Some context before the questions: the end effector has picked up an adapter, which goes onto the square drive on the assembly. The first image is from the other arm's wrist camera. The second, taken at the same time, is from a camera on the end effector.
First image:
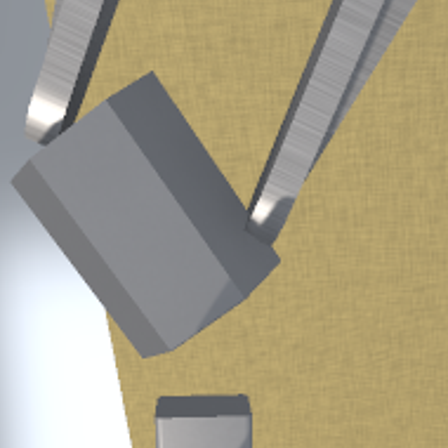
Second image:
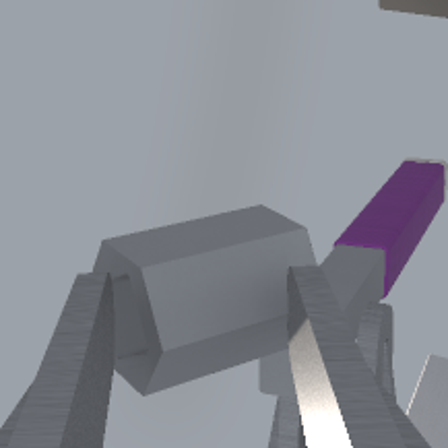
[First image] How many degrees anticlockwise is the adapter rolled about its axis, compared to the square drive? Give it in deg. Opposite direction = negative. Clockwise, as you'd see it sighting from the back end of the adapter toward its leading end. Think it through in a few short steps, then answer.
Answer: Across its leading end, its midline runs from (157, 356) to (263, 268)
Matched to the square drive, that would run from (152, 354) to (272, 267)
So it's rolled about 26° anticlockwise
Answer: +26

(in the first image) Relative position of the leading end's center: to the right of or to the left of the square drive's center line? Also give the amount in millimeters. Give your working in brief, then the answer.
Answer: Leading end at (211, 311), square drive at (203, 405)
Gap along the axis ≈ 9.1 mm
Pushed straight on, it lands at (213, 369)
Its miss has a component of 10.9 px to the right
Scale that way ≈ 6.86 px/mm
Offset = 10.9 / 6.86 = 1.6 mm
Answer: 1.6 mm right

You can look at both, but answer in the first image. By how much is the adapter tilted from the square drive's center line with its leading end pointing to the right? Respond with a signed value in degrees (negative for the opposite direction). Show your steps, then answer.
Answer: Leading end at (211, 311)
30 mm back along its center line: (90, 141)
If it were straight, that would be at (205, 101)
The difference has a component of 117.3 px to the left
At about 6.94 px/mm, that's 117.3 / 6.94 = 16.9 mm
Its back end leans asin(16.9 / 30) = 34° that way, so its leading end points to the right
Answer: +34

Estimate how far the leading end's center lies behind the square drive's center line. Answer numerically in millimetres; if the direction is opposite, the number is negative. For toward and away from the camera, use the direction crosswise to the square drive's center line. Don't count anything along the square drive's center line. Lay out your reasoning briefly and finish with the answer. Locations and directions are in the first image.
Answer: The first image: leading end at (211, 311), square drive at (203, 405)
The second image: leading end at (282, 273), square drive at (288, 369)
Let g be the gap along the axis, d the offset away from the first image's camera, and s the offset to the right in the first image
s ≈ 1.6 mm
In the first image it looks 14.3 mm out along the axis: 0.97 g + 0.23 d = 14.3
In the second image it looks -13.1 mm out along the axis: 0.54 g - 0.72 d - 0.43 s = -13.1
Solving: g = 9.0 mm, d = 24.0 mm
Answer: +24.0
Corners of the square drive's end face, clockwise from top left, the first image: (157, 396), (247, 394), (252, 415), (154, 418)
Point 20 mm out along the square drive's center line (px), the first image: (198, 254)
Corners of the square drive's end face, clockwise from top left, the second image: (258, 335), (320, 344), (319, 403), (259, 392)
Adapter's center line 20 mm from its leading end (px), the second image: (187, 299)
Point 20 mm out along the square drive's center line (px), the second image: (253, 418)
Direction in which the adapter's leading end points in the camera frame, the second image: [0.82, -0.18, 0.54]
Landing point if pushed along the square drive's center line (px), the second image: (297, 257)
